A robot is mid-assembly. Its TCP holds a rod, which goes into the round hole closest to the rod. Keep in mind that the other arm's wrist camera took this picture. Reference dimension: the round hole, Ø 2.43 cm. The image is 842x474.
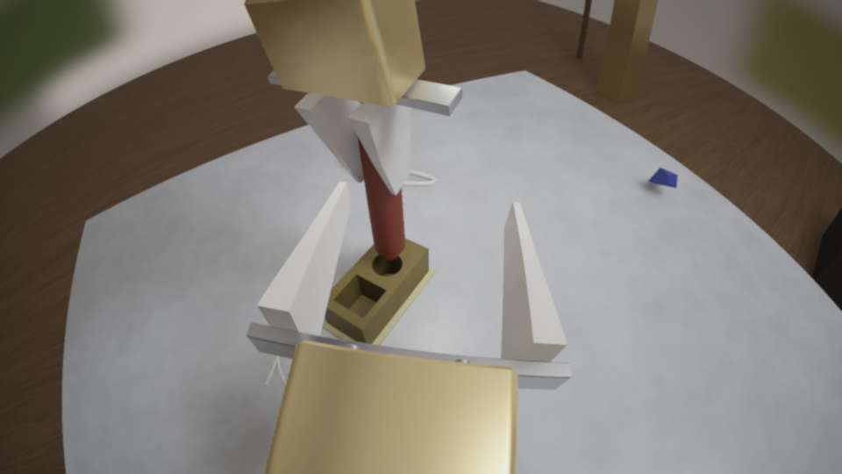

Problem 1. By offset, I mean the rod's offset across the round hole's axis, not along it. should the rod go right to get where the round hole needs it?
no

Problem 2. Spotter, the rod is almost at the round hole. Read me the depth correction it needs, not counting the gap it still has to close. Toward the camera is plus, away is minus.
+4 mm

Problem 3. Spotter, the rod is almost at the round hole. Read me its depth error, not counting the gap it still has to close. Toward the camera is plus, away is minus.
-4 mm

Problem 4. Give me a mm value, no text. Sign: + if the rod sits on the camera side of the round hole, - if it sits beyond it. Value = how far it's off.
-4
